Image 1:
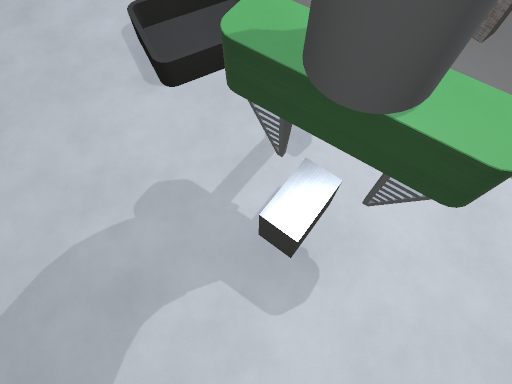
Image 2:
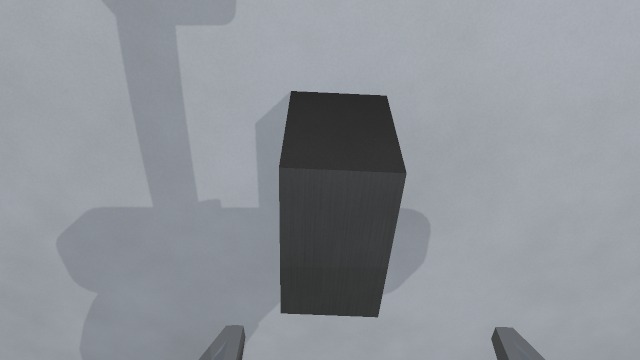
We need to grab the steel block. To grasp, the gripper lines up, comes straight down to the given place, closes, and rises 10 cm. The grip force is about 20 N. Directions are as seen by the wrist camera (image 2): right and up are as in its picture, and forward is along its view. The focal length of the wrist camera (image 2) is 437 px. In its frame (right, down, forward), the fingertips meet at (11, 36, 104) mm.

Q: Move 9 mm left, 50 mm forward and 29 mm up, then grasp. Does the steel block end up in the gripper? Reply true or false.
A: true

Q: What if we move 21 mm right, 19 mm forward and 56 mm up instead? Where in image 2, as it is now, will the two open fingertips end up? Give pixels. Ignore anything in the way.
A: (332, 107) and (543, 107)

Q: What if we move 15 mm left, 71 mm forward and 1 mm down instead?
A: (237, 272) and (384, 273)
